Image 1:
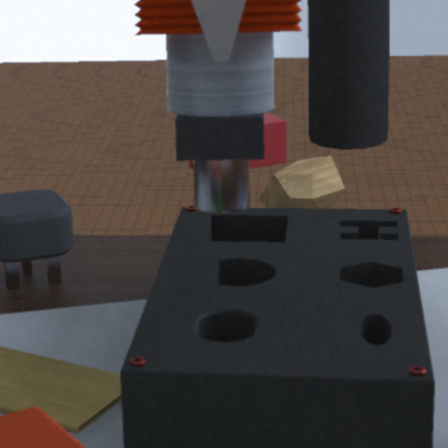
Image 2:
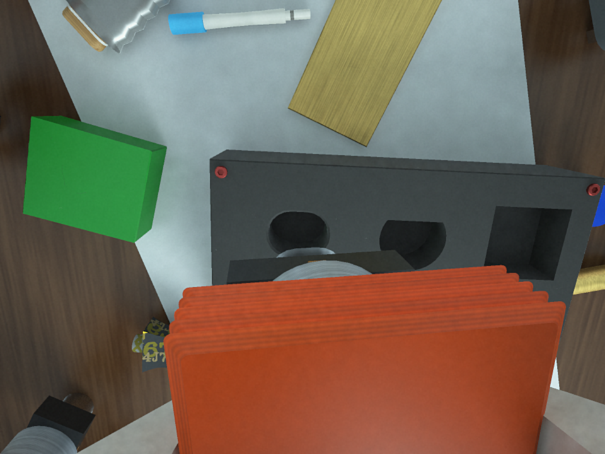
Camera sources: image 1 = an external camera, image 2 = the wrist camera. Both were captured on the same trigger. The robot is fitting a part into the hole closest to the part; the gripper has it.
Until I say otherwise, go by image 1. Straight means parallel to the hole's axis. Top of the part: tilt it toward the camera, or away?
Toward
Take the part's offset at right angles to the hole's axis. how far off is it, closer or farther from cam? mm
farther, 3 mm
